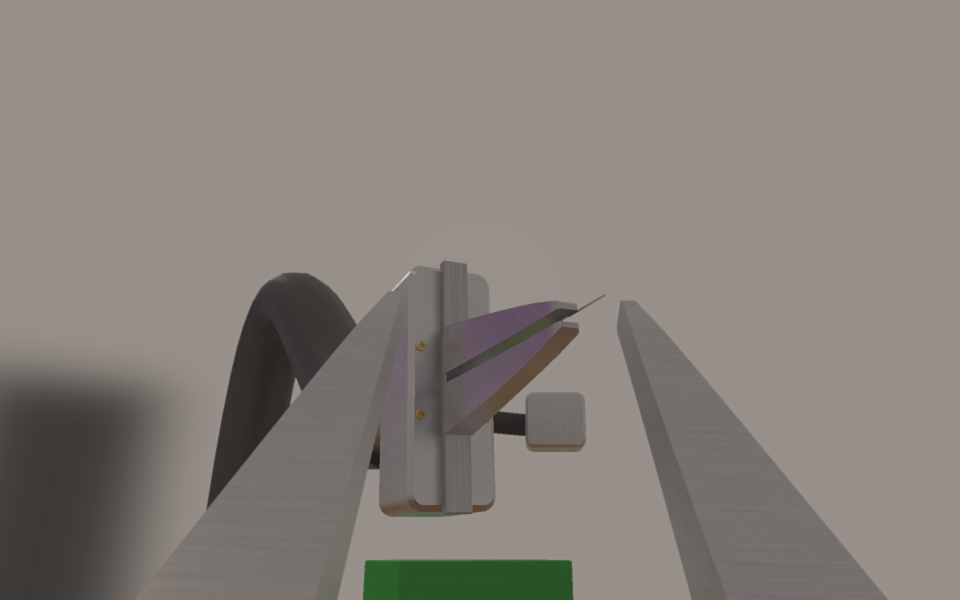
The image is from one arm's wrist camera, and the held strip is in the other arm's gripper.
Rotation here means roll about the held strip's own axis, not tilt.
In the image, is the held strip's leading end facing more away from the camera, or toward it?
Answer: Toward

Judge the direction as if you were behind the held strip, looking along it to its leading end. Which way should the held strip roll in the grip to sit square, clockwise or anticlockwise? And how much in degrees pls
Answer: Anticlockwise, 32°
